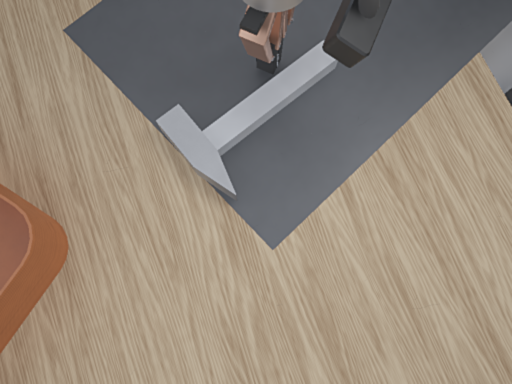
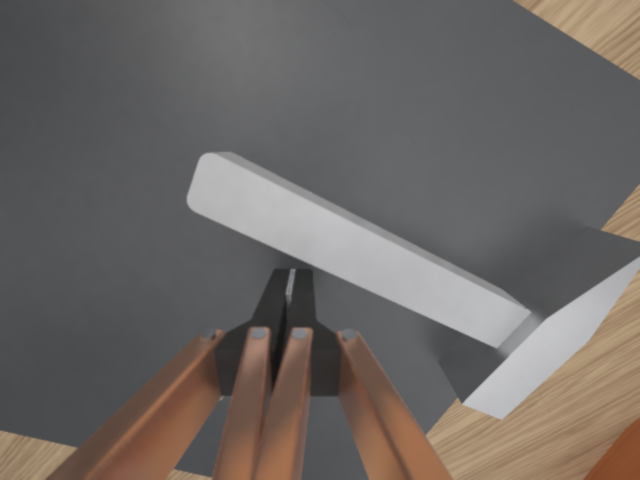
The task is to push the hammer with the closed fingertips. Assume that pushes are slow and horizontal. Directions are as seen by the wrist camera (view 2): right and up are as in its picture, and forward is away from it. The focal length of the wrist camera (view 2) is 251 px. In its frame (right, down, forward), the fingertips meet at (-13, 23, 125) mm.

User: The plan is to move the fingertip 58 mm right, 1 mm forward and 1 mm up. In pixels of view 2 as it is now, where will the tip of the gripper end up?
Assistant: (408, 284)

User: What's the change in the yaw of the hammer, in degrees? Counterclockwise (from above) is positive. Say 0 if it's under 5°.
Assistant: -16
